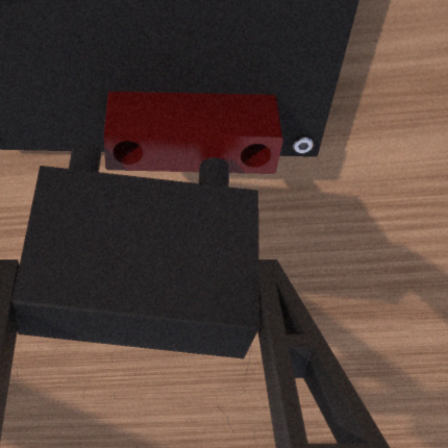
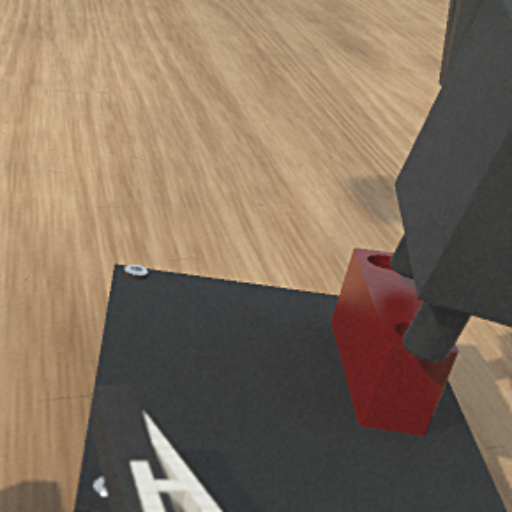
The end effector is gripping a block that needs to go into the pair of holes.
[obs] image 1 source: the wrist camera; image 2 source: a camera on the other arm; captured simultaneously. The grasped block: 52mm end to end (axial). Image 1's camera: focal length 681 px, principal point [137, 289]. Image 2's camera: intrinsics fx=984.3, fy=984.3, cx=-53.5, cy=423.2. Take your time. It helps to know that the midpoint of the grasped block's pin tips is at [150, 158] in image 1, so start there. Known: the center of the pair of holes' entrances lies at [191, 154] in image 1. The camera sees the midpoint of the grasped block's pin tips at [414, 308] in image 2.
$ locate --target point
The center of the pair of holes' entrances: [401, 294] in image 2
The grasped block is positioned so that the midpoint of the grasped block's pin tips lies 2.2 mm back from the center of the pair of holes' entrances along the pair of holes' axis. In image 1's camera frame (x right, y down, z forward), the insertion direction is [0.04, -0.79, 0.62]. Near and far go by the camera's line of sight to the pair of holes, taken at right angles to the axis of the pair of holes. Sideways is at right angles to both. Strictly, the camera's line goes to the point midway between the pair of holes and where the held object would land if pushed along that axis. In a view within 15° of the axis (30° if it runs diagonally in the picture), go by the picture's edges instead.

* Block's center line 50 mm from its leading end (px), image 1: [134, 324]
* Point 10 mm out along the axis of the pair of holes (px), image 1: [192, 179]
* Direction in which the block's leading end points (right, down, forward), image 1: [0.08, -0.86, 0.51]
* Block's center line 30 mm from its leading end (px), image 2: [494, 161]
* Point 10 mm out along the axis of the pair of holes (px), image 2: [416, 248]
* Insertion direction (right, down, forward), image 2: [-0.06, 0.84, 0.54]
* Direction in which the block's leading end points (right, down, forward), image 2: [-0.18, 0.78, 0.60]
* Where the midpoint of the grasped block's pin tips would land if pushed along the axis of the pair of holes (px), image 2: [411, 318]
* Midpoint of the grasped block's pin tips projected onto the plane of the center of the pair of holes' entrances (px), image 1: [150, 153]
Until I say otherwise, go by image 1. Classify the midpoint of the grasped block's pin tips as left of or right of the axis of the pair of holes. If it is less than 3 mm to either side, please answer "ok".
Left
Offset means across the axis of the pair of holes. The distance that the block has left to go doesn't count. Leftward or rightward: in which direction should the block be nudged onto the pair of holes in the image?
Rightward
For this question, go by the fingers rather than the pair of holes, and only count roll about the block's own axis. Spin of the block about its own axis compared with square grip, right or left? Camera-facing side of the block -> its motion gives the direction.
Right
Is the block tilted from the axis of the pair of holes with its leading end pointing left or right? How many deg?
Right, 3 deg
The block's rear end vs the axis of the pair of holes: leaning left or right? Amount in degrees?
Left, 3 deg
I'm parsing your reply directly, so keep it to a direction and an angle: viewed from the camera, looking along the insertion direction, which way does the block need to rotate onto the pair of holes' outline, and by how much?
counterclockwise 5°
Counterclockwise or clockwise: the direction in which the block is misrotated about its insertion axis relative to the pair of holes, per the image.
clockwise
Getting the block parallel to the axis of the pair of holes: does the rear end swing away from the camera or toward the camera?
Toward
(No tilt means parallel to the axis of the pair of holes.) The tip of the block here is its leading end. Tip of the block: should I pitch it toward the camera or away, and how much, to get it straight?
Away, 7°
